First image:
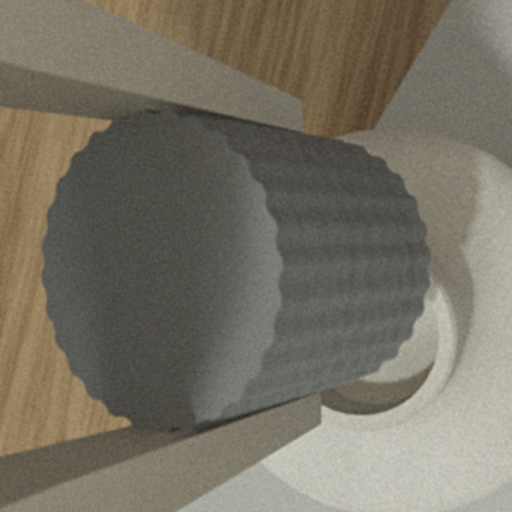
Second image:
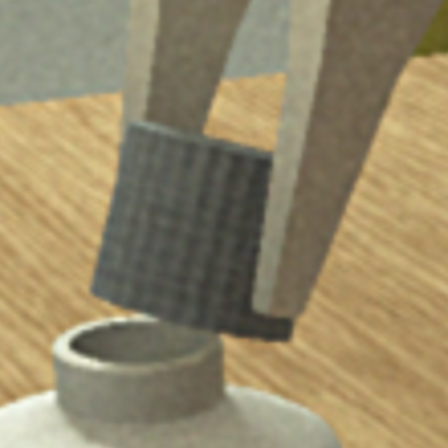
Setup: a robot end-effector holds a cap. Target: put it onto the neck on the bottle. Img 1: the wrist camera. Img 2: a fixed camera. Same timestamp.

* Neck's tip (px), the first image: [360, 336]
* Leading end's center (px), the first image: [324, 262]
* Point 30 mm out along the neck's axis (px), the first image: [287, 366]
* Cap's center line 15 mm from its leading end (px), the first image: [248, 266]
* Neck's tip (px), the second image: [138, 341]
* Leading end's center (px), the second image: [190, 316]
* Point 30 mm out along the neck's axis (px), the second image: [131, 172]
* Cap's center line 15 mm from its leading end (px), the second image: [210, 229]
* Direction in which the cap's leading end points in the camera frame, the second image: [-0.24, 0.96, 0.15]
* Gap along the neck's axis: 6.7 mm
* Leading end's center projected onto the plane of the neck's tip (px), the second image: [191, 354]
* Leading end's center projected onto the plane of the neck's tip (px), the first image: [338, 261]
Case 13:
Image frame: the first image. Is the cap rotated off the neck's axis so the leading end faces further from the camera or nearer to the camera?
Nearer
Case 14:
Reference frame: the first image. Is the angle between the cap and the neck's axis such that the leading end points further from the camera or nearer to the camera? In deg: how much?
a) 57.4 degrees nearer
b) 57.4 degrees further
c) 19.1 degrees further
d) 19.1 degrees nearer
d
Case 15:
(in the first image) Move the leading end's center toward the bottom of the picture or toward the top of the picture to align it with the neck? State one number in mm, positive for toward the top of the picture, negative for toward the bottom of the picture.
-11.8
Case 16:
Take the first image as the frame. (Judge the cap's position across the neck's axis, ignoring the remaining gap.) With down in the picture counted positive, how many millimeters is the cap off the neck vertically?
-11.8 mm
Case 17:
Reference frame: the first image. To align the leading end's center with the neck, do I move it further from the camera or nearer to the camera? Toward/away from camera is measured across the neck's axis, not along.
Nearer
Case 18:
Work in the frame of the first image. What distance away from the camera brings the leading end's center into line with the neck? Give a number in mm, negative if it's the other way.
-0.8
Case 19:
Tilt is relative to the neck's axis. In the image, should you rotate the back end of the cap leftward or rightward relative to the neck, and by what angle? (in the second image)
Leftward, 15.4°
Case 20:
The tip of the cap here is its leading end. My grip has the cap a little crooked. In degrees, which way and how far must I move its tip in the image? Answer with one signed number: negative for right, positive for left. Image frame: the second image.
-15.4°
